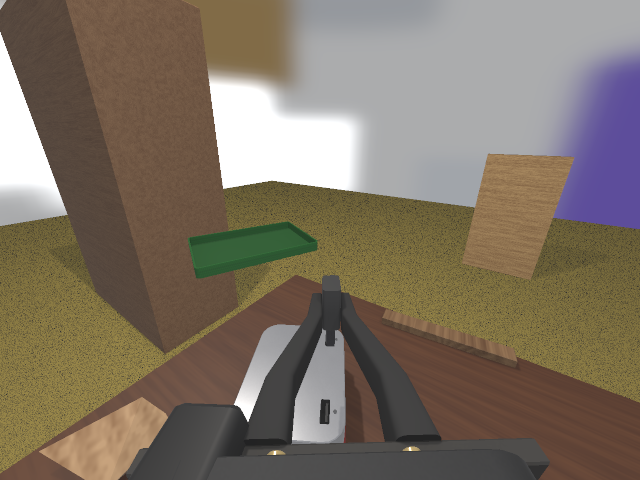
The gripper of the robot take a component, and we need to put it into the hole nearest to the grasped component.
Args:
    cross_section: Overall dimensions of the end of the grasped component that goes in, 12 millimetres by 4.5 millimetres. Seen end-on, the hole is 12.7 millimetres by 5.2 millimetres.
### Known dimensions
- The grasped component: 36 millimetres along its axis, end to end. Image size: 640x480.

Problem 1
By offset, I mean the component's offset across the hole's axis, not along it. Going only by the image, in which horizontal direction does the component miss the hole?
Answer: Rightward
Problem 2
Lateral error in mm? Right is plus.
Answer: 1.7 mm
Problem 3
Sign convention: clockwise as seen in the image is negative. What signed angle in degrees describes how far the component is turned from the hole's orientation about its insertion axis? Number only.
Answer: 5
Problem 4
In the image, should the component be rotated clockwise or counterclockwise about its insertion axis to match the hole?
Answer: clockwise
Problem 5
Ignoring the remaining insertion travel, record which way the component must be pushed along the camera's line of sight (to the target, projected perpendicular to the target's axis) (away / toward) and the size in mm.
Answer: Toward, 17.7 mm
